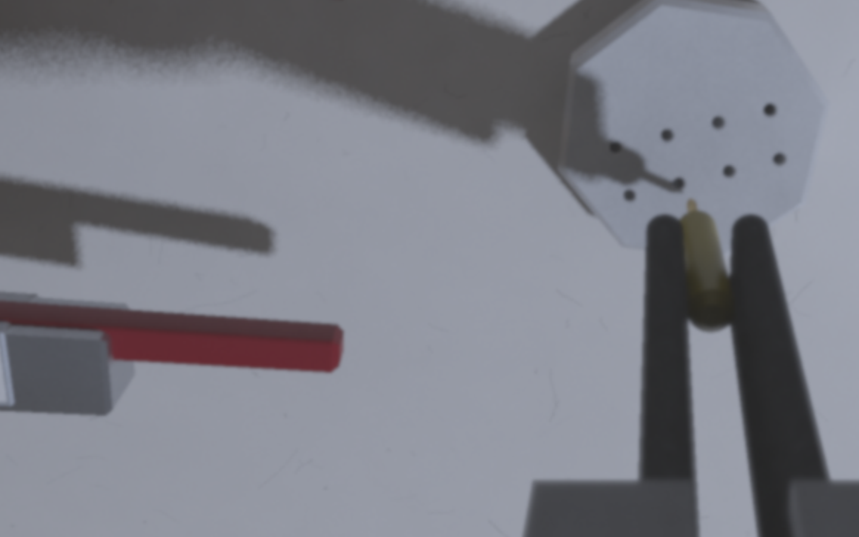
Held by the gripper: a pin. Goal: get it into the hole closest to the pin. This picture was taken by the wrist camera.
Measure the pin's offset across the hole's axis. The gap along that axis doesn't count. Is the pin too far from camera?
Yes
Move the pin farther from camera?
No
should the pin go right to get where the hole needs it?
no
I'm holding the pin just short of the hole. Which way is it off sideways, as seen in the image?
Right.
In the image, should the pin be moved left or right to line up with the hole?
Left
